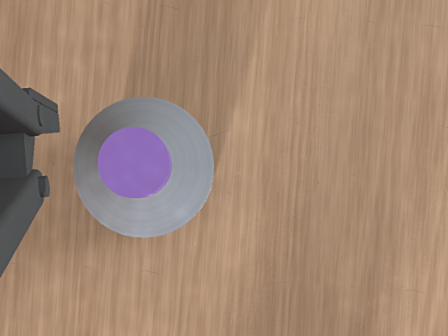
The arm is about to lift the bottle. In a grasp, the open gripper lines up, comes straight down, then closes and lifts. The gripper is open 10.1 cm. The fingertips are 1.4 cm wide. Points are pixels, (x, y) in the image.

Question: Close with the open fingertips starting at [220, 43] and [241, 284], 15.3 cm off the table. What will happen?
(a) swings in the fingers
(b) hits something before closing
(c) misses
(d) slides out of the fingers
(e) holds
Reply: c
